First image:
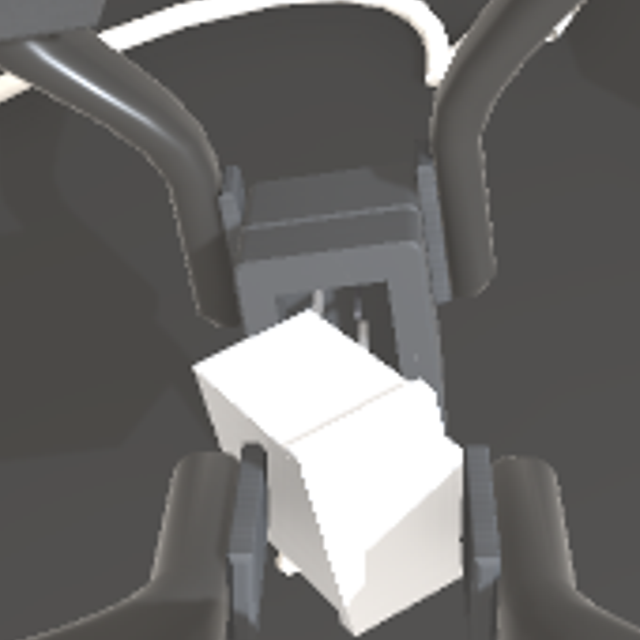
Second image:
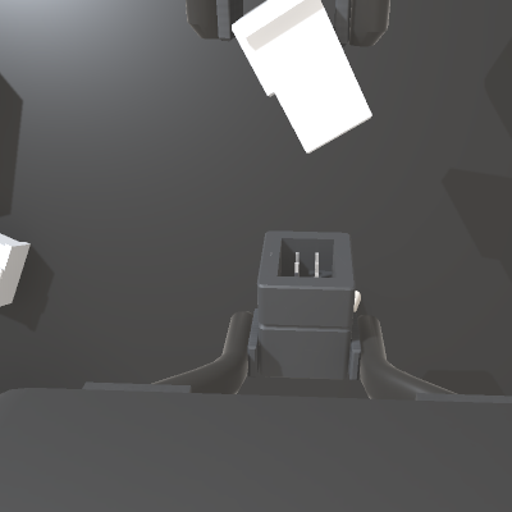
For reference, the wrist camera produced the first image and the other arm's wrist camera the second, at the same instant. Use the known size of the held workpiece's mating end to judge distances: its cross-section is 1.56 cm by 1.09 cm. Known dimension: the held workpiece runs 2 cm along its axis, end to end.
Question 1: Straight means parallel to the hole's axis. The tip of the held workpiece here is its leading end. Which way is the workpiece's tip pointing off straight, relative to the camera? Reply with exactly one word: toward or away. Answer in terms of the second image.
toward
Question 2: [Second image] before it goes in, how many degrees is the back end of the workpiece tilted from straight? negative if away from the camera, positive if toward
-2°
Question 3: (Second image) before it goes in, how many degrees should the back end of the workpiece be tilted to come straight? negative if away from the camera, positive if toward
+2°
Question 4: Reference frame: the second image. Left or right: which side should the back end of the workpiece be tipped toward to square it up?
Right
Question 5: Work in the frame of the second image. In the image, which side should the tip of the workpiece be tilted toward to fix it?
Left
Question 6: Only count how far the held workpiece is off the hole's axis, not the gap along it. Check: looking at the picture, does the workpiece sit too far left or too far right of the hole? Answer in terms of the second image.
Too far right
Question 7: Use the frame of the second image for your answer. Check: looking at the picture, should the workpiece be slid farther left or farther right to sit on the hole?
Farther left
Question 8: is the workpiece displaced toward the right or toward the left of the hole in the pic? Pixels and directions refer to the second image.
toward the right
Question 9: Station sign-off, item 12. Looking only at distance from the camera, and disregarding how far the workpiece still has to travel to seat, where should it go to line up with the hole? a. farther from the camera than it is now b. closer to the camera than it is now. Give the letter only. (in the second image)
a
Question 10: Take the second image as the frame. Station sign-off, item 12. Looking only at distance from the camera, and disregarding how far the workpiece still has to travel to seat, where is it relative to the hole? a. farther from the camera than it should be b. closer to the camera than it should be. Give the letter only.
b
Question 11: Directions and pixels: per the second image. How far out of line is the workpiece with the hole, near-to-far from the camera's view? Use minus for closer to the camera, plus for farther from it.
-10 mm
